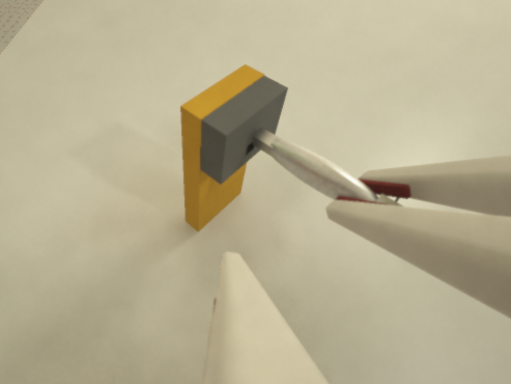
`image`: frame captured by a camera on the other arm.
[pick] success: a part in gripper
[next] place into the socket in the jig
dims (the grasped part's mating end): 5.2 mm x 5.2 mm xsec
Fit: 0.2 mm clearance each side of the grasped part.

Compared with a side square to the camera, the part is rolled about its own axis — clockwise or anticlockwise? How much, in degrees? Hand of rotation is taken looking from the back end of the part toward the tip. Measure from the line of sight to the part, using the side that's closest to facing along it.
Unclear from this view: probably between 43.0 degrees clockwise and 8.0 degrees clockwise. I'd look again from closer, or from another side.

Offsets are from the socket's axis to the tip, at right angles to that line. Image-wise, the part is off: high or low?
High

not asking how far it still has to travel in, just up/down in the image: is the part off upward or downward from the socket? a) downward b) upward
b

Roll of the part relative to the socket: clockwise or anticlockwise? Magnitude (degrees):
Hard to tell from this view: probably between 8.0 degrees clockwise and 26.0 degrees anticlockwise. I'd look again from closer, or from another side.

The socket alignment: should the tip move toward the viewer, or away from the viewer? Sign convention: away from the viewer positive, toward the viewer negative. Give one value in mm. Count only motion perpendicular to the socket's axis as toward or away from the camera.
6

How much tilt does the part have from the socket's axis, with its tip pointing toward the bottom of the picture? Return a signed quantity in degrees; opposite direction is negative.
0.6

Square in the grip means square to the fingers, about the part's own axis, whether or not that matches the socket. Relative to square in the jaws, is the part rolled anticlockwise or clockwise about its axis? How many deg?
Hard to tell from this view: probably between 2.0 degrees anticlockwise and 36.0 degrees anticlockwise. A closer look or another angle would help.
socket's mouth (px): [250, 147]
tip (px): [256, 135]
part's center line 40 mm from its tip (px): [355, 195]
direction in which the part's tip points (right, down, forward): [-0.73, -0.55, 0.39]
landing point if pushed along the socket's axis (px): [253, 133]
